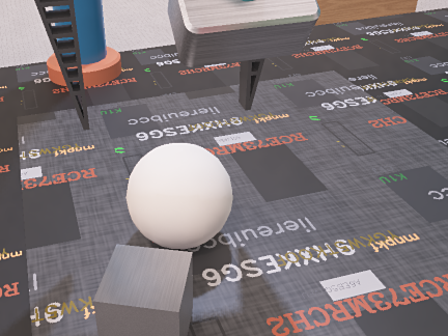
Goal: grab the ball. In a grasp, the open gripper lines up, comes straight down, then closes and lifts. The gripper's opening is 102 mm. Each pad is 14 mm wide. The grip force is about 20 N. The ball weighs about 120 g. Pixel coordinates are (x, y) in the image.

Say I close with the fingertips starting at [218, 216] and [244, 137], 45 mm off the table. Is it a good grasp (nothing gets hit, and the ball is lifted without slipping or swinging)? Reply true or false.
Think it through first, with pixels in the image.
Way in: clear.
The fingers overlap it by 15 mm from their tips.
They only catch its edge, so the first finger pushes it aside.
Answer: false
